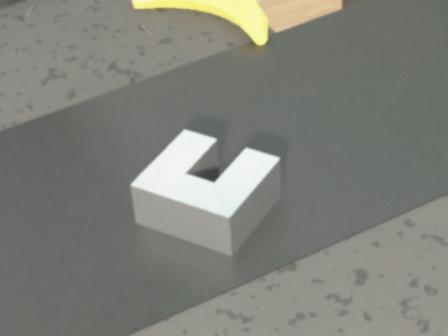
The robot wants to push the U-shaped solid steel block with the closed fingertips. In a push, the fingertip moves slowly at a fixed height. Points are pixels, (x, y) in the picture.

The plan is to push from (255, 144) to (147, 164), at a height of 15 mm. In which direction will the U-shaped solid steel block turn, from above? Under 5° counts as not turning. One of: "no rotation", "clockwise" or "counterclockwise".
counterclockwise
